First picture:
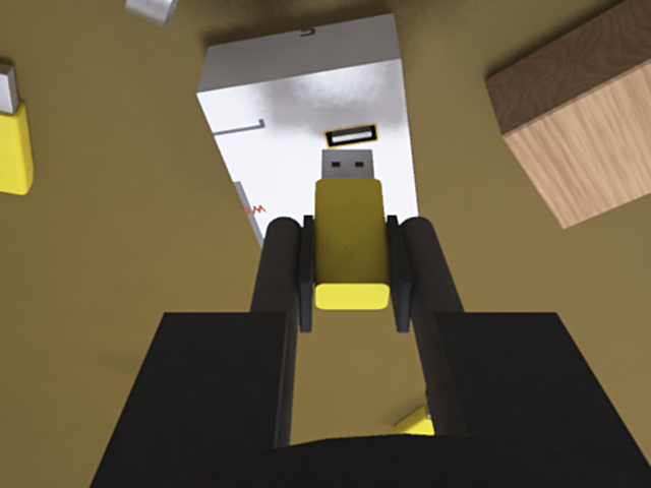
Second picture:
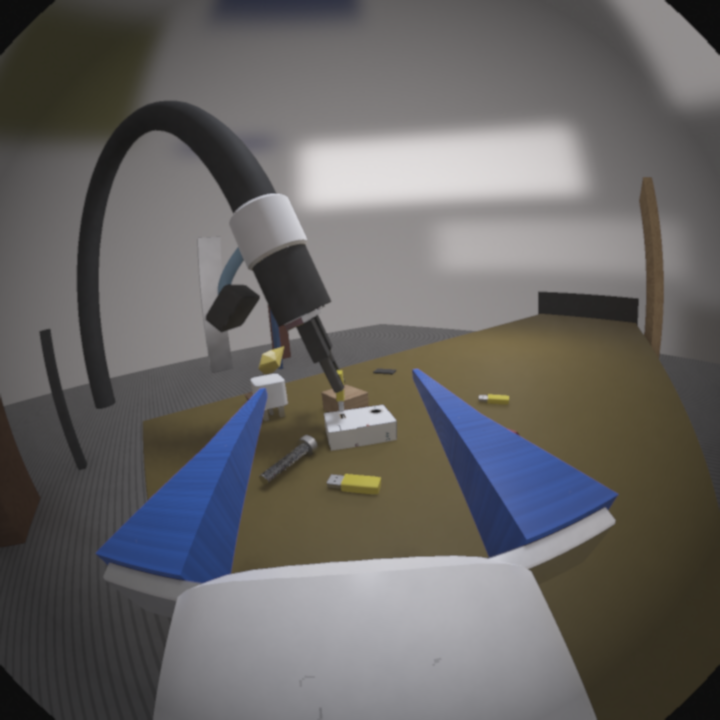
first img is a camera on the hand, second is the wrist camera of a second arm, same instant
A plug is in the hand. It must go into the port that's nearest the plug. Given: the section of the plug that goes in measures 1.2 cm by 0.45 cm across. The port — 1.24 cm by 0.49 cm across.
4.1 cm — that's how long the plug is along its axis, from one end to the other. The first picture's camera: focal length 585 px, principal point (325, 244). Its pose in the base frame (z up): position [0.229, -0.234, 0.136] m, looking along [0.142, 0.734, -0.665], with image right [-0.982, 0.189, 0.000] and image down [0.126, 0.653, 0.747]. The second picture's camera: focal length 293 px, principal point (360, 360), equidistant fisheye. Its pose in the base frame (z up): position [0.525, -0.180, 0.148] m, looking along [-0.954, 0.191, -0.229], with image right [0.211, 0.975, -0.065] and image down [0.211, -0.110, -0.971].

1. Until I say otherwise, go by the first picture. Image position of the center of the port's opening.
(351, 136)
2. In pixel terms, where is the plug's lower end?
(346, 155)
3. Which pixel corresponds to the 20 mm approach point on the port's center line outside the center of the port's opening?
(354, 192)
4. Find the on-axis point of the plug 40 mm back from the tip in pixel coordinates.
(351, 291)
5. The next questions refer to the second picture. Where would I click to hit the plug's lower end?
(341, 409)
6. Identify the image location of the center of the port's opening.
(342, 416)
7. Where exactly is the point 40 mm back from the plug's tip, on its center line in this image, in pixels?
(338, 373)
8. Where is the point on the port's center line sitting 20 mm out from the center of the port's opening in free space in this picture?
(341, 398)
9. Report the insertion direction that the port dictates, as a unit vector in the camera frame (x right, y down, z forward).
[0.06, 0.97, 0.23]
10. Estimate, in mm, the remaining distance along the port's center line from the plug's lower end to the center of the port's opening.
8.1 mm
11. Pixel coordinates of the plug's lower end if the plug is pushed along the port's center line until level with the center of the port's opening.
(342, 416)
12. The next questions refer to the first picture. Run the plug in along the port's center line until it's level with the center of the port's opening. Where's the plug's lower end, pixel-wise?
(345, 134)
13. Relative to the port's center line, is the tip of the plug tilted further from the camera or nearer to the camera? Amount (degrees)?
0.0°
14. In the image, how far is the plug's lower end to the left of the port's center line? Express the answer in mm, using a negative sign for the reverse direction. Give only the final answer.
1.3
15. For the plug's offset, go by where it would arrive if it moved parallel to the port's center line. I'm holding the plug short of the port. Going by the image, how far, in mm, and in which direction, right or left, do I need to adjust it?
1.3 mm, right
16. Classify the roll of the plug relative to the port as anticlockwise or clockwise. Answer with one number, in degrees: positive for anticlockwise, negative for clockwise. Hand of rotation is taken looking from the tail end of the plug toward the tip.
-10.9
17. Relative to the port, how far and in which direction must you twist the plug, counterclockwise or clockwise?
Twist it 10.9° counterclockwise.
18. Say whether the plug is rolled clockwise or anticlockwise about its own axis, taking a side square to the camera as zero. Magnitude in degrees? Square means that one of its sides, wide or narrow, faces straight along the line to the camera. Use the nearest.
clockwise, 3.2°
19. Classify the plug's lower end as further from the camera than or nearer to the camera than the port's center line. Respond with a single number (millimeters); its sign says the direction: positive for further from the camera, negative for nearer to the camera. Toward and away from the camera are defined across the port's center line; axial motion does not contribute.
-0.5
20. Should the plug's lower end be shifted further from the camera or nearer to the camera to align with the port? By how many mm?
further, 0.5 mm
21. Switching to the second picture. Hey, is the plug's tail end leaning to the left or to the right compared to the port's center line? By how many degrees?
0.0°
